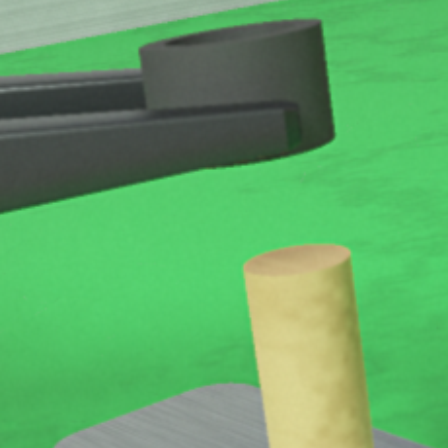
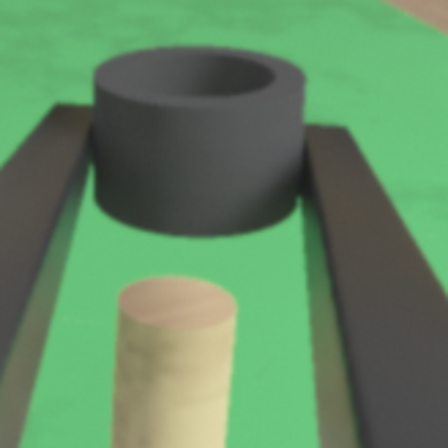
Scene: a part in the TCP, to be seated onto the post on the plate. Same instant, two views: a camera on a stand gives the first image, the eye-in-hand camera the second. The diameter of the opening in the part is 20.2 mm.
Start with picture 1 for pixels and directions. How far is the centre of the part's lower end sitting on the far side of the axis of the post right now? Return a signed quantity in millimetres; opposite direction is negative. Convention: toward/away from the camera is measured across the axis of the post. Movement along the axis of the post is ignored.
-1.2
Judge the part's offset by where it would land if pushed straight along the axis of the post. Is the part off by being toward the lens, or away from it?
Toward the lens, 1.2 mm.
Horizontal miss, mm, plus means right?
-5.6 mm
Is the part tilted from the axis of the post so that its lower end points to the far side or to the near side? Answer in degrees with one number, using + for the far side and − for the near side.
-2
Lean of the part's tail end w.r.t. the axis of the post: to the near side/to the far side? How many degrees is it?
Far side, 2 deg
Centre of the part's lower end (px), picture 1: [245, 150]
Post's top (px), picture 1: [296, 259]
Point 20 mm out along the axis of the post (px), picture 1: [280, 136]
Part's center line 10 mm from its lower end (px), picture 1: [236, 85]
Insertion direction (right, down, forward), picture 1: [0.15, 0.92, 0.37]
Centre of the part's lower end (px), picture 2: [195, 198]
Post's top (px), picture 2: [176, 302]
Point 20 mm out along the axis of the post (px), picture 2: [185, 174]
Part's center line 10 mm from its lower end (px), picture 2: [197, 129]
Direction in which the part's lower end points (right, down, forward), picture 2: [0.01, 0.92, 0.38]
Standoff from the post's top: 18.8 mm
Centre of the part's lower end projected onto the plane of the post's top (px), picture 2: [186, 320]
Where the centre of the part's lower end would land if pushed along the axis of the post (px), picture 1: [262, 266]
